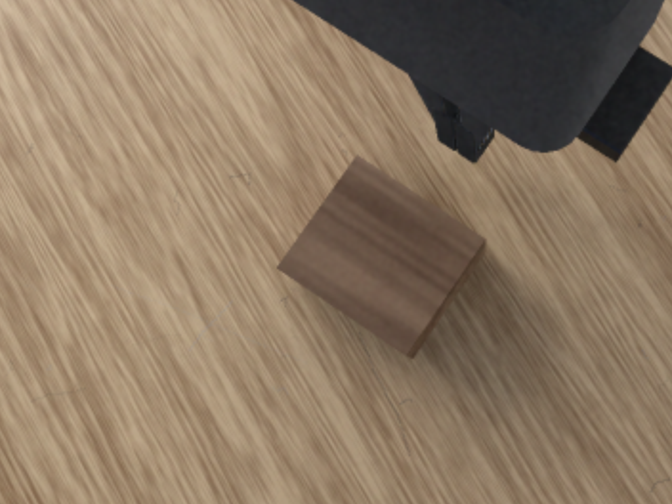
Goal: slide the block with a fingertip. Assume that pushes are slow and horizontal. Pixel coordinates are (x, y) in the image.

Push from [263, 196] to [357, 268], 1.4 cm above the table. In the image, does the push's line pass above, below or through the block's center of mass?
Below it

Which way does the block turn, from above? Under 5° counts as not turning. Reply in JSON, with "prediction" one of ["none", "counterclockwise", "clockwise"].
{"prediction": "counterclockwise"}
